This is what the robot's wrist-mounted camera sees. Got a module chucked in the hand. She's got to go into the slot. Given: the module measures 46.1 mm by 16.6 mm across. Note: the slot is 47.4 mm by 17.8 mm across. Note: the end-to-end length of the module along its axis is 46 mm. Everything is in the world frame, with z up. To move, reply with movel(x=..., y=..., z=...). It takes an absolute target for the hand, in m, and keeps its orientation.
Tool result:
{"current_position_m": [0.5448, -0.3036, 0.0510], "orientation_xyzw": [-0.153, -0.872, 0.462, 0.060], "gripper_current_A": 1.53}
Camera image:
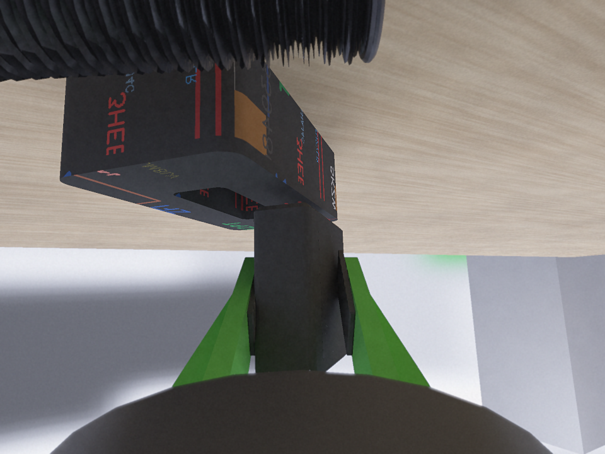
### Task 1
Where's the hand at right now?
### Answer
[0.5448, -0.3036, 0.0510]
